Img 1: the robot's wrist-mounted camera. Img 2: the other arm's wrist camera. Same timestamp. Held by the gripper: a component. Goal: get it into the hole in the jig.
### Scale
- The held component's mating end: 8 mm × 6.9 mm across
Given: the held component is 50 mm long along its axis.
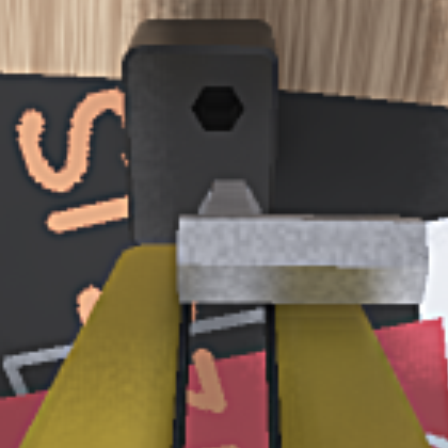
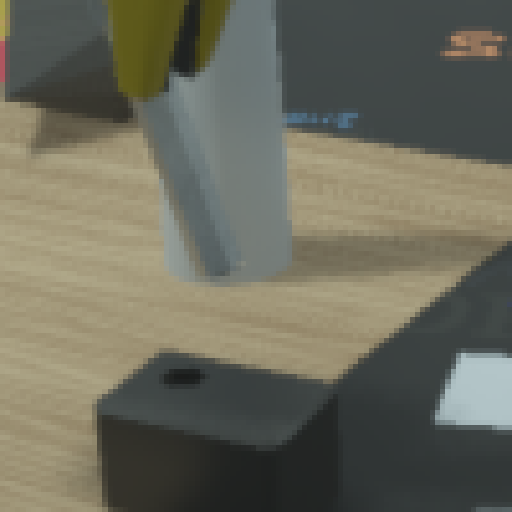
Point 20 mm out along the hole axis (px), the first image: (215, 156)
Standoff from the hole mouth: 0.019 m
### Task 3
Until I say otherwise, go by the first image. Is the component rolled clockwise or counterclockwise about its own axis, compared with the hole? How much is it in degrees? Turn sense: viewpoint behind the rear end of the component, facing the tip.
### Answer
0 degrees
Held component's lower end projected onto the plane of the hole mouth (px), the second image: (228, 380)
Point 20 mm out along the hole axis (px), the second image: (174, 266)
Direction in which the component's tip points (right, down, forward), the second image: [0.32, 0.93, 0.20]
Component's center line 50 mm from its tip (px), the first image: (227, 264)
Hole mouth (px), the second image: (183, 377)
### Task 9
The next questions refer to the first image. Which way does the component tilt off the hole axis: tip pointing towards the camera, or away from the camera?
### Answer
Away
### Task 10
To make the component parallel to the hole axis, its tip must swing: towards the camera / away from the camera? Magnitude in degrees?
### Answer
Towards, 19 degrees
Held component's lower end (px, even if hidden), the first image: (230, 206)
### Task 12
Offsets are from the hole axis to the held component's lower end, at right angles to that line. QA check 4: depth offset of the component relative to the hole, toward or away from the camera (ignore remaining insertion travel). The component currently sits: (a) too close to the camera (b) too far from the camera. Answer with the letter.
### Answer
b
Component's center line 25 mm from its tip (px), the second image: (167, 126)
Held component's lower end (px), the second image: (221, 271)
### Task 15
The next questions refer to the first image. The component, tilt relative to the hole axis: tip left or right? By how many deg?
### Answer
Right, 1 degree
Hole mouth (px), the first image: (217, 108)
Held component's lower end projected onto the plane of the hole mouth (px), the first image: (230, 154)
